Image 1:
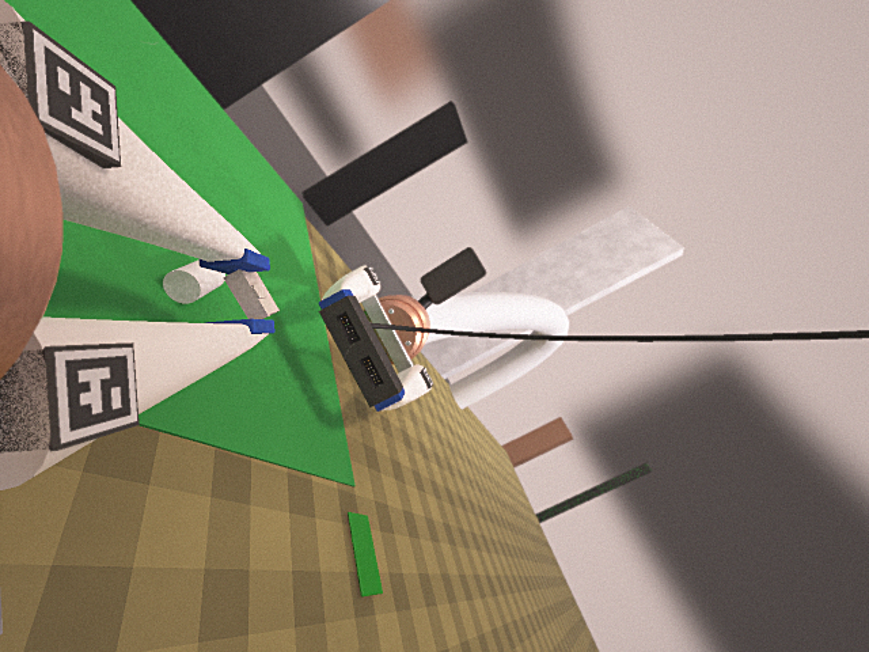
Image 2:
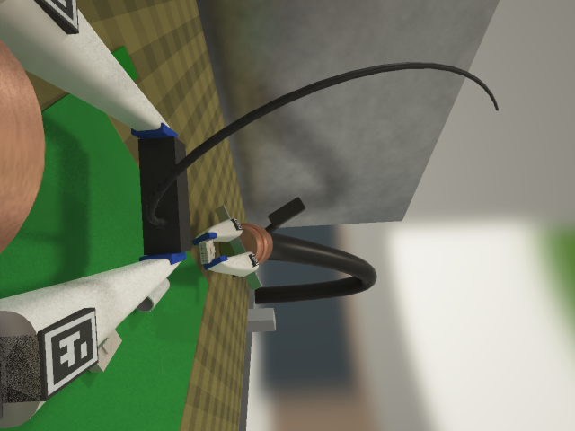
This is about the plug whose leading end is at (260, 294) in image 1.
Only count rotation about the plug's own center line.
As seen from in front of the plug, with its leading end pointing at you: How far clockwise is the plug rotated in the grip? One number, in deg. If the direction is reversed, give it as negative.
+23
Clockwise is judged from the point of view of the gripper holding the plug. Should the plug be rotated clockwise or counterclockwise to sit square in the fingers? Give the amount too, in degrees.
23° clockwise
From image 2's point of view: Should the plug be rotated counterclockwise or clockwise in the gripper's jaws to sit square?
counterclockwise
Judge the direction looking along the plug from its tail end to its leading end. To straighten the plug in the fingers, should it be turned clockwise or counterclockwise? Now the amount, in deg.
23° clockwise
